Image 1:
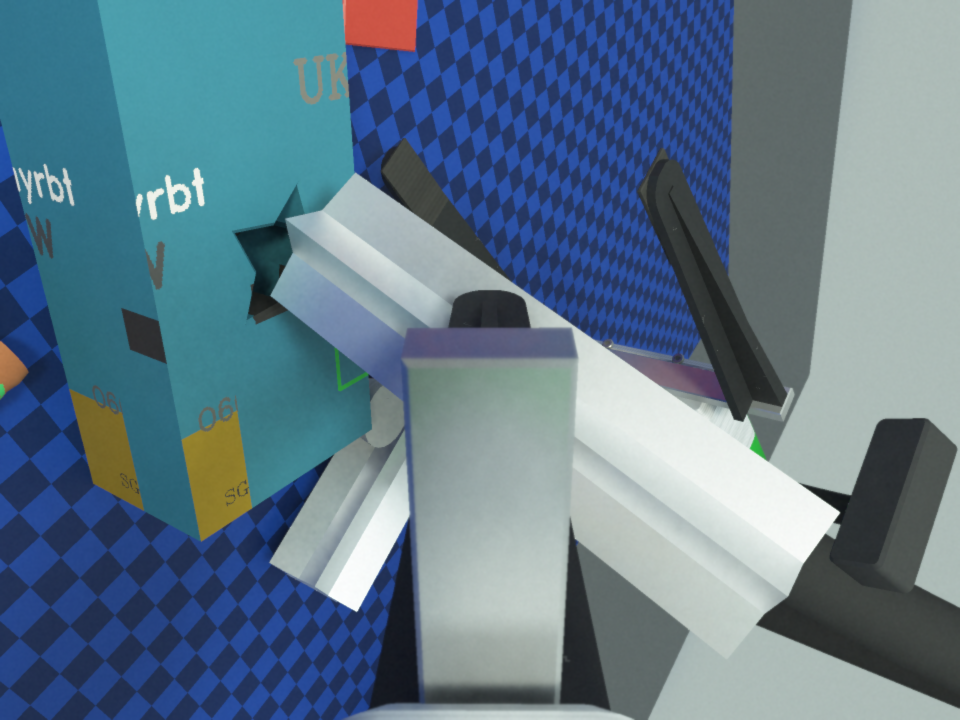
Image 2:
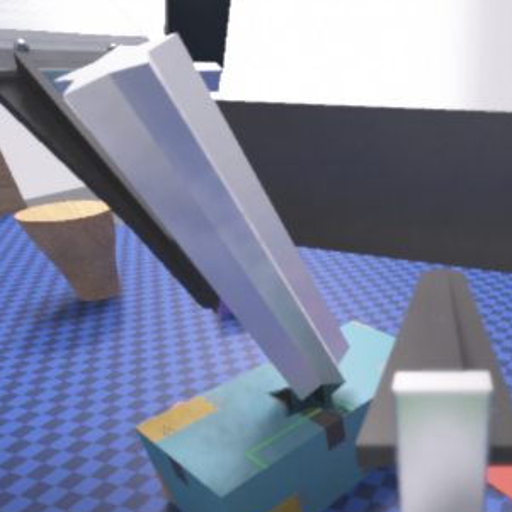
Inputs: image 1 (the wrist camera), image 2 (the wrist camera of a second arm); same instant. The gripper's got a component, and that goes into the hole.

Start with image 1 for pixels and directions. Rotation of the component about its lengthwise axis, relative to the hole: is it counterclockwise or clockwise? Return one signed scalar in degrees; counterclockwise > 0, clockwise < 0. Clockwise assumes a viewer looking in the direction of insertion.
1

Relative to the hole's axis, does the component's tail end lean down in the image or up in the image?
down

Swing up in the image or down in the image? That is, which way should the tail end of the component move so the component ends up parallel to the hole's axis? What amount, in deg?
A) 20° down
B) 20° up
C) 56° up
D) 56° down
B

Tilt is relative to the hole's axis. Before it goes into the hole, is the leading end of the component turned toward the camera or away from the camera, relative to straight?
toward

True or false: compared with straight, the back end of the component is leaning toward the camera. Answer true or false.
false
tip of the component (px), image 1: [323, 240]
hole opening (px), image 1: [289, 260]
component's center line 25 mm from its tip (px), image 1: [394, 293]
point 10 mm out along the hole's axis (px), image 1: [317, 267]
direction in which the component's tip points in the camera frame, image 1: [-0.76, -0.57, 0.30]
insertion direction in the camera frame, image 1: [-0.83, -0.25, 0.50]
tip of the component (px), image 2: [318, 369]
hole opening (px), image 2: [308, 394]
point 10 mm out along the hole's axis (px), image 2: [305, 377]
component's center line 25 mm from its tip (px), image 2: [295, 335]
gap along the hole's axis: 12.0 mm
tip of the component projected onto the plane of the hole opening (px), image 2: [321, 388]
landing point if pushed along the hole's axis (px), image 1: [290, 233]

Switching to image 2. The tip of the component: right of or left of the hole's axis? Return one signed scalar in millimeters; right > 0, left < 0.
6.8

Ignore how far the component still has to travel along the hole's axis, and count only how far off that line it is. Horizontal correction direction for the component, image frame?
left

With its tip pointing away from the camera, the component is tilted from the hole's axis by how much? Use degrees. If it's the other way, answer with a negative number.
13
